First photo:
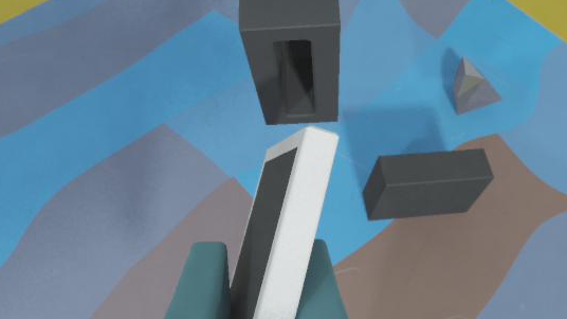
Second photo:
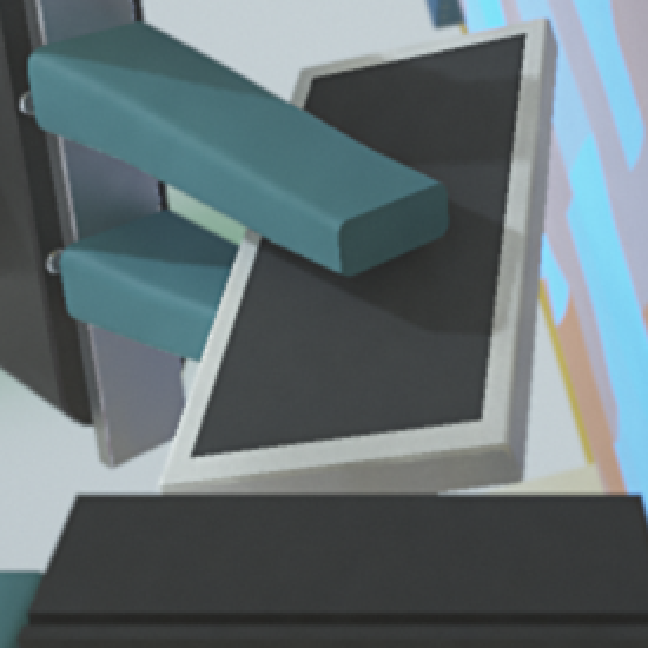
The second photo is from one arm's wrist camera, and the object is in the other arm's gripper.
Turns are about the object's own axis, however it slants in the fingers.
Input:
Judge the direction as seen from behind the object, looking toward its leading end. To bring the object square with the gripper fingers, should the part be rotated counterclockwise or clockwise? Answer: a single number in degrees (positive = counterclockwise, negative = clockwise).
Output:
13
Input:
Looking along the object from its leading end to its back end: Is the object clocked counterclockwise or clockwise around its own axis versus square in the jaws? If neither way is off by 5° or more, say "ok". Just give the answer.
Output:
Counterclockwise
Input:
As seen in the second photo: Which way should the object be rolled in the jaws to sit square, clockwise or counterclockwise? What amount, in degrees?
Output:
Clockwise, 13°
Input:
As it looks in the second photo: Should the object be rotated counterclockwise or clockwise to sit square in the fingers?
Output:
Clockwise
